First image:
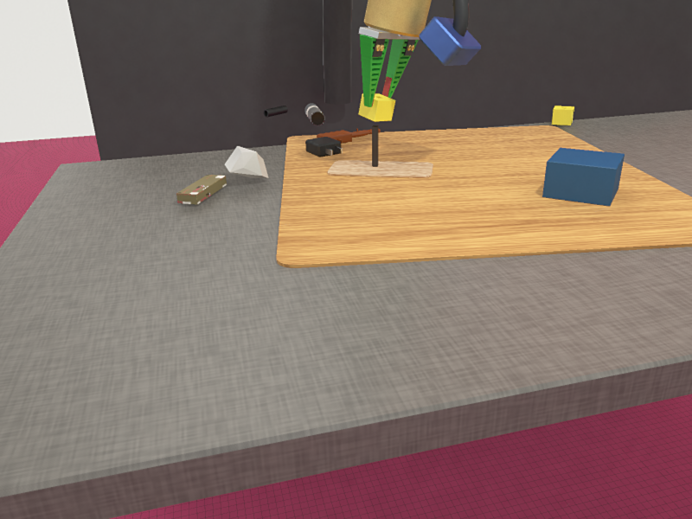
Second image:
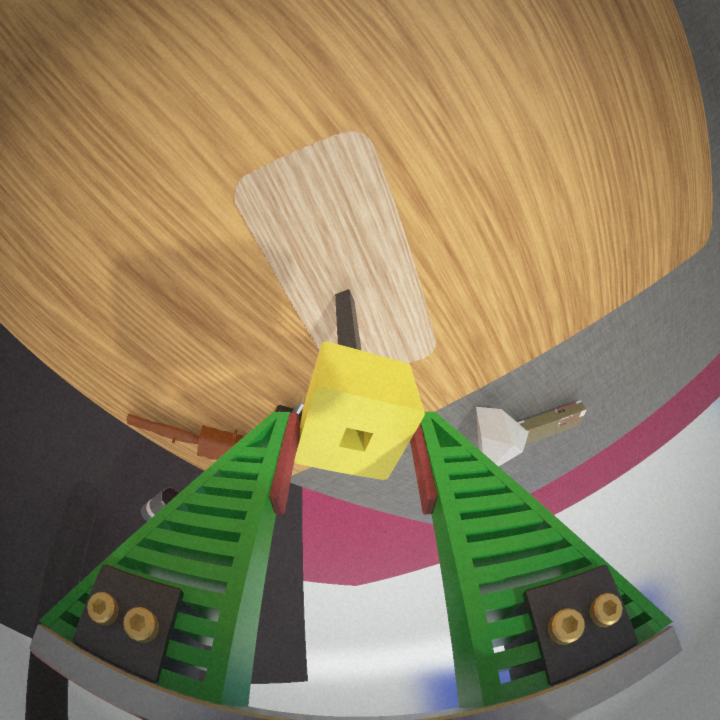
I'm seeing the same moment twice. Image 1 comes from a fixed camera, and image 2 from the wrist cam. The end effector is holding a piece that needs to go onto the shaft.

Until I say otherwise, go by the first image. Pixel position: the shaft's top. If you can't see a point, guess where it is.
[375, 125]
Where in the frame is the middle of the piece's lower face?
[374, 117]
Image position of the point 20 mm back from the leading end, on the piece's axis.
[378, 98]
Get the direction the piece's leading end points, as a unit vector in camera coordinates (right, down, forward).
[-0.17, 0.87, 0.46]
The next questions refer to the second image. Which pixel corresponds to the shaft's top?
[352, 368]
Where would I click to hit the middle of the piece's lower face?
[354, 388]
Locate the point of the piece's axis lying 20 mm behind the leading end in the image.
[355, 436]
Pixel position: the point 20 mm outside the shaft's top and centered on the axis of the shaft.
[357, 419]
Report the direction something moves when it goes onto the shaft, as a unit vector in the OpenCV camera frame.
[-0.09, -0.66, 0.75]
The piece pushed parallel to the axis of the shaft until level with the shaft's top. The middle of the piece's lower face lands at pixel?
[352, 369]
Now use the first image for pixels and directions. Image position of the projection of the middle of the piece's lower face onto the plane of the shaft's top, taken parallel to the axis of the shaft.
[374, 125]
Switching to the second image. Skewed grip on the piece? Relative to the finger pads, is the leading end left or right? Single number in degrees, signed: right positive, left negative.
-1.3
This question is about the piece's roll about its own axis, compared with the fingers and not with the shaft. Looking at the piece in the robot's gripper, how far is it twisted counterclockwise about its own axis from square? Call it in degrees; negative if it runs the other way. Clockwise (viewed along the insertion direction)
-17.8
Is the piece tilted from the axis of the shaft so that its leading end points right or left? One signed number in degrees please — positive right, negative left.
+2.5
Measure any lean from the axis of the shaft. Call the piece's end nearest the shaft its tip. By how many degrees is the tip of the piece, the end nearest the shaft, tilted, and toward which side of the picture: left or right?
2.5° to the right
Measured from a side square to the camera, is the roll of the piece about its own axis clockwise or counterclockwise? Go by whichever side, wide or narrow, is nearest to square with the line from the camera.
Clockwise
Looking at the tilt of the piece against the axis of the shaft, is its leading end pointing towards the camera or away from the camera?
Away
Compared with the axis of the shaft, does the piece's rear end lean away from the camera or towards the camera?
Towards
